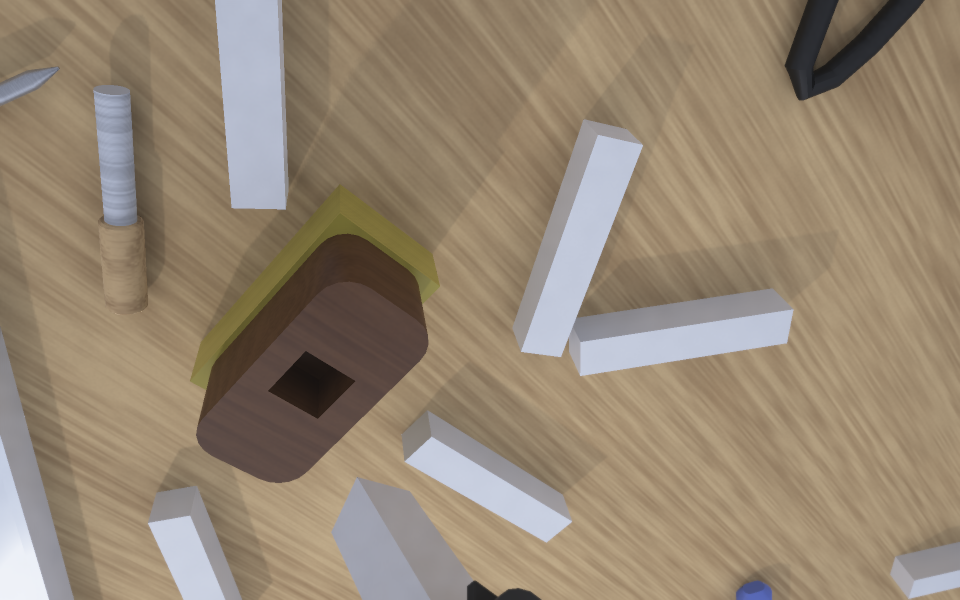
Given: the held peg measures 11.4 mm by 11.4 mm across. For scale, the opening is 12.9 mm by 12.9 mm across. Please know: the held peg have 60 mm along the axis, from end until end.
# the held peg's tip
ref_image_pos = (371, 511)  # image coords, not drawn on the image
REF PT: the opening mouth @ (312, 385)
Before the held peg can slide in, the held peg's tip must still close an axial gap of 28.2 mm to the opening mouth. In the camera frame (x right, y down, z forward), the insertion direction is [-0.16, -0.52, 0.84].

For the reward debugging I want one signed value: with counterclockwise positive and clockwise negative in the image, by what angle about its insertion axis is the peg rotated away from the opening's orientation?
11.3°

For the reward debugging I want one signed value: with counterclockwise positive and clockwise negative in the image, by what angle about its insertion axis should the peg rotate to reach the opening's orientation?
-11.3°

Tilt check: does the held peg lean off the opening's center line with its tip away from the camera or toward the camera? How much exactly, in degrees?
16.9° away

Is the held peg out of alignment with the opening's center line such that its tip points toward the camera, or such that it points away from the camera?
away

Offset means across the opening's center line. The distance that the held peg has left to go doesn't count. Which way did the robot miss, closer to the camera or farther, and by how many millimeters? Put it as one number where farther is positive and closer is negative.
+8.2 mm

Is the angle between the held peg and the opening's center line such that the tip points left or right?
left

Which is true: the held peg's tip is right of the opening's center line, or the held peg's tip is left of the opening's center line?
right

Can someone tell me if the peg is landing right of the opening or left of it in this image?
It's landing right of it.

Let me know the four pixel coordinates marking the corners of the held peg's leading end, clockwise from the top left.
(356, 476), (409, 491), (384, 544), (331, 532)

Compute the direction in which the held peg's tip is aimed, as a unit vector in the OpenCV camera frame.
[-0.42, -0.24, 0.88]

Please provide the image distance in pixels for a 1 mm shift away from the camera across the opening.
3.8

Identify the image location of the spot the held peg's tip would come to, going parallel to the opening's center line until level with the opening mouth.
(366, 414)

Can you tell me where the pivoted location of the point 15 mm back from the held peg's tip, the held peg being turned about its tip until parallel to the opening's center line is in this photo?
(374, 577)

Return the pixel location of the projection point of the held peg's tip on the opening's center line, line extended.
(307, 482)
